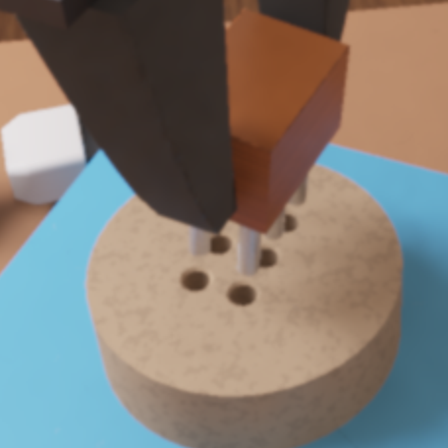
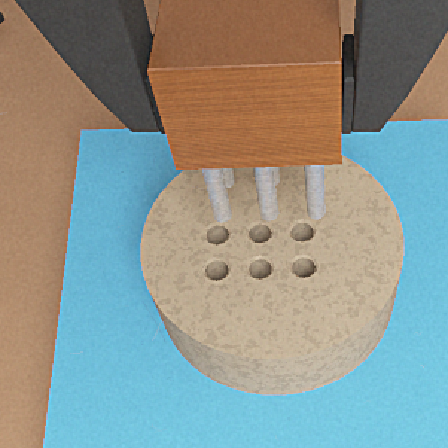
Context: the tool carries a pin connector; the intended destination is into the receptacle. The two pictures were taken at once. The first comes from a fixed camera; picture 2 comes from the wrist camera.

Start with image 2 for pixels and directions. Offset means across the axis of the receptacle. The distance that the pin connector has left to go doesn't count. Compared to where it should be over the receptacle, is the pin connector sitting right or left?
right

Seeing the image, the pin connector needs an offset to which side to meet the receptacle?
The left

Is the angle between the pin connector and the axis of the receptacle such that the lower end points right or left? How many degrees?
2° right

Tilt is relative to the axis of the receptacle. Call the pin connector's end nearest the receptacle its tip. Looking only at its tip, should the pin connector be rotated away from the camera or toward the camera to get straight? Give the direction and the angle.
Away from the camera, 6°

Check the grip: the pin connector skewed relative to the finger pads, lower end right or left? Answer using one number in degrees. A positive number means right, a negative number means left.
+2

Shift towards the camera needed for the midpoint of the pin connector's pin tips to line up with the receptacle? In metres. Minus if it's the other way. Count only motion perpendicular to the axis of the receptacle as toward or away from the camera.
+0.0045

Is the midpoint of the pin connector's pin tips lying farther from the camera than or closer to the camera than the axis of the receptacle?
Farther

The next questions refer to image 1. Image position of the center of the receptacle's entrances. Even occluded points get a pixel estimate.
[242, 249]

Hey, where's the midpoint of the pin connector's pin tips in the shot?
[249, 222]

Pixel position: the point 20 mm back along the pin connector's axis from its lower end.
[252, 159]

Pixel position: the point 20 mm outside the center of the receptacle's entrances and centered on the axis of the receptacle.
[235, 190]

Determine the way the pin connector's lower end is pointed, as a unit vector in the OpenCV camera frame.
[-0.11, 0.74, 0.66]

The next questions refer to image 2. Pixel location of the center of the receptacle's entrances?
[260, 249]

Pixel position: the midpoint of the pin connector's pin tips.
[270, 196]

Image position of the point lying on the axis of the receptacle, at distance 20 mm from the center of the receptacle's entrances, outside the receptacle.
[253, 199]

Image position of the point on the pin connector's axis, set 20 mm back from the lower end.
[261, 129]

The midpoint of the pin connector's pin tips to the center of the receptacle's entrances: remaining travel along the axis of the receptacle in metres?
0.0152 m

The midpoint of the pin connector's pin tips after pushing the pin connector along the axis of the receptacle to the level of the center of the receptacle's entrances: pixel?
[273, 234]

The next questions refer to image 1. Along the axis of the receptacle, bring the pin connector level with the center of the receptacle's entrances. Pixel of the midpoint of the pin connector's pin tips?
[253, 266]
